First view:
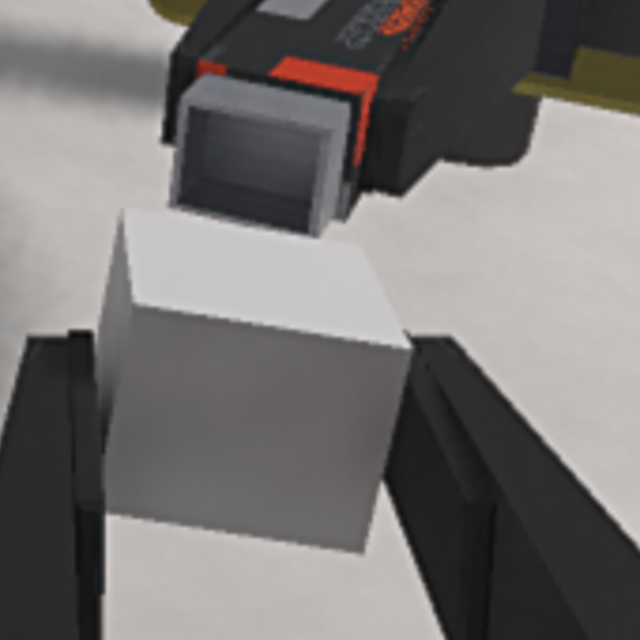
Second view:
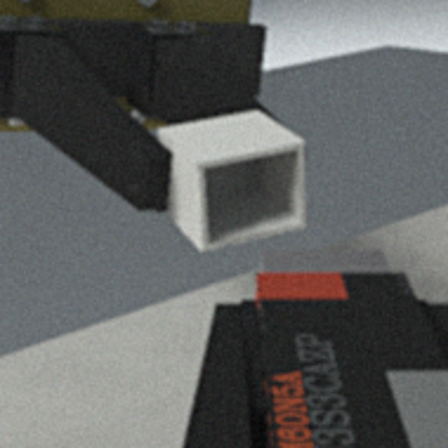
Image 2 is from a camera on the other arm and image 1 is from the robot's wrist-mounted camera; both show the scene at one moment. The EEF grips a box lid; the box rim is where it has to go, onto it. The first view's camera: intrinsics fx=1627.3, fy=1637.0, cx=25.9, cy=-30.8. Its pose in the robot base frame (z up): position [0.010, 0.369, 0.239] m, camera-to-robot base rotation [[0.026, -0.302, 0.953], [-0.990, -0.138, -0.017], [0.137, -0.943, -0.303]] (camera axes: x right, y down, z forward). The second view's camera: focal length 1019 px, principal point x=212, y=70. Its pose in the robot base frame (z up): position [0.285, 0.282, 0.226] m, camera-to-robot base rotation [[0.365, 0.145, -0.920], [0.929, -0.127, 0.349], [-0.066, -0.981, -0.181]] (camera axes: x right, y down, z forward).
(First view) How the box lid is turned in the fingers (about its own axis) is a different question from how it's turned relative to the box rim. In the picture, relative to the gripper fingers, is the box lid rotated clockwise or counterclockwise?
It's rotated clockwise.
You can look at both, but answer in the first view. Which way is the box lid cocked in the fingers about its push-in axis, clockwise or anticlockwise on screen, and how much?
clockwise, 10°
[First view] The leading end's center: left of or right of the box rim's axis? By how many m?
Right, 0.0077 m
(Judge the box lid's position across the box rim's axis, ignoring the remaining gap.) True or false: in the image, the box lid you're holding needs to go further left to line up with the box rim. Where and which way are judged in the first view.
True
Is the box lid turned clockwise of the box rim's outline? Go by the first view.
Yes.
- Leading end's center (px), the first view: x=221, y=316
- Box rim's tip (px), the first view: x=247, y=169
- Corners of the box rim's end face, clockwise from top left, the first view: x=180, y=96, x=332, y=129, x=316, y=243, x=167, y=208
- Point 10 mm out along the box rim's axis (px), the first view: x=221, y=201
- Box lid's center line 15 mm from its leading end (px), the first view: x=243, y=402
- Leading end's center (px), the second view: x=253, y=196
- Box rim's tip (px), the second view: x=320, y=294
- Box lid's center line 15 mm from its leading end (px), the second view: x=220, y=168
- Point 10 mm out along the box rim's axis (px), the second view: x=313, y=265
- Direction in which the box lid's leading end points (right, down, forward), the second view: [0.37, 0.24, -0.90]
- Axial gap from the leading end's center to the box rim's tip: 0.0368 m
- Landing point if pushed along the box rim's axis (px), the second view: x=264, y=285
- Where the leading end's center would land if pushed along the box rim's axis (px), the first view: x=320, y=174
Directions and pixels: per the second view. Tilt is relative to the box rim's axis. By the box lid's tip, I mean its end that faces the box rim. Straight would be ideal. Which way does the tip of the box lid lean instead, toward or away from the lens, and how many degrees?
Away from the lens, 7°
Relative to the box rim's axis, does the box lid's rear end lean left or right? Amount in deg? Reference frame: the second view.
Left, 21°
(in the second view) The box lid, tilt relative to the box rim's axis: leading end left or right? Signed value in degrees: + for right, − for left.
21
